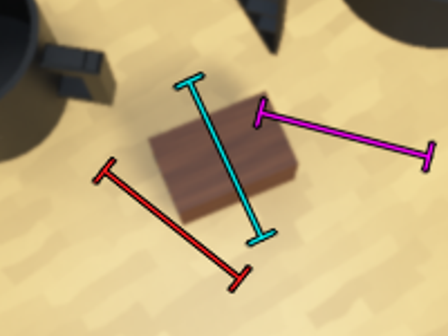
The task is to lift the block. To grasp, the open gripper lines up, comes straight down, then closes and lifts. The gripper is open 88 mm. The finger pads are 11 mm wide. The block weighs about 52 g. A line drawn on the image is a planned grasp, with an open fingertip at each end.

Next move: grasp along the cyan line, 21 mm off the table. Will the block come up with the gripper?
Yes
